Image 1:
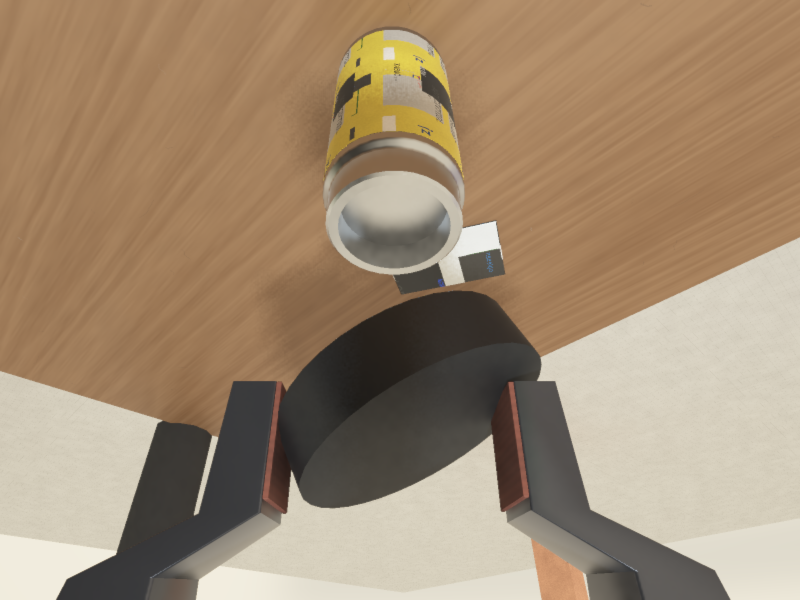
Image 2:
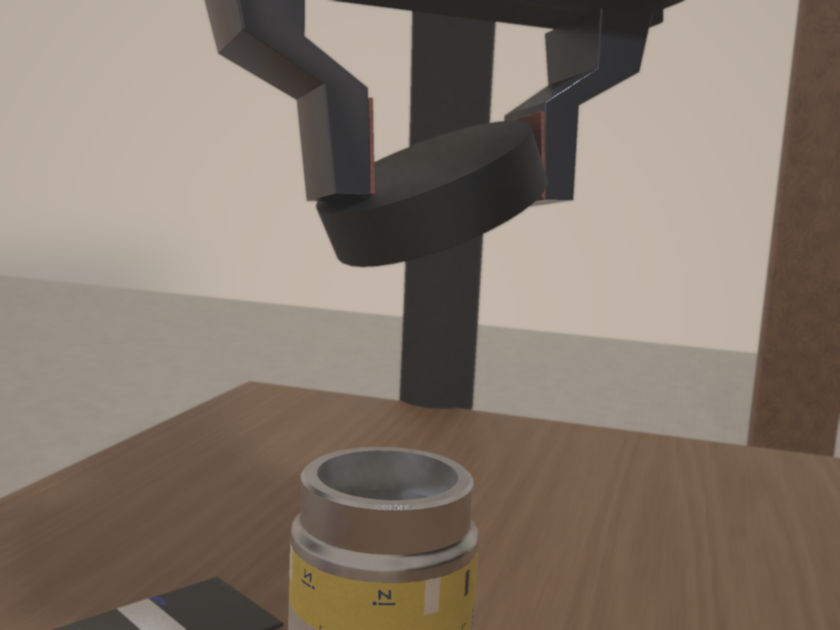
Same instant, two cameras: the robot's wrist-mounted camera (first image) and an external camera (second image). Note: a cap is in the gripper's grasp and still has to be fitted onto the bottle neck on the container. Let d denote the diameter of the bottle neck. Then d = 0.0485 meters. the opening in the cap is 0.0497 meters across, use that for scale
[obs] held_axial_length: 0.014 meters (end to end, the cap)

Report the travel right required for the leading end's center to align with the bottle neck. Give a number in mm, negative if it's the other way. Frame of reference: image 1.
-1
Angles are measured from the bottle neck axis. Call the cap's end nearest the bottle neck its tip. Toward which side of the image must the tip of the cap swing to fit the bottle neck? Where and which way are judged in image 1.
Right
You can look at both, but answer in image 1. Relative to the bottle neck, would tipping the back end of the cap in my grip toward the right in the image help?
No
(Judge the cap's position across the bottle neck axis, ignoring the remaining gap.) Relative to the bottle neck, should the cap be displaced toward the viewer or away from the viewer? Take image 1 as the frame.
Away from the viewer
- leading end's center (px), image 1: (398, 380)
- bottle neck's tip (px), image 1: (394, 230)
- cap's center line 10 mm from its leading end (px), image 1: (420, 418)
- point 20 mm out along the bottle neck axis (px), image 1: (395, 271)
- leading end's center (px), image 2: (440, 216)
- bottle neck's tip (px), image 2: (387, 473)
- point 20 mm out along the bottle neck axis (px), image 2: (390, 404)
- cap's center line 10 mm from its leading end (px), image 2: (426, 178)
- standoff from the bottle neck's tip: 74 mm
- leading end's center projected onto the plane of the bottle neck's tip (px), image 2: (425, 503)
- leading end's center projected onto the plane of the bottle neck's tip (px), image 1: (395, 174)
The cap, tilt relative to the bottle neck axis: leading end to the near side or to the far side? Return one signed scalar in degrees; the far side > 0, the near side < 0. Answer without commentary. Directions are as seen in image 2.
+12
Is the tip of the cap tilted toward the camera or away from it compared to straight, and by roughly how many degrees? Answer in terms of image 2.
Away from the camera, 12°
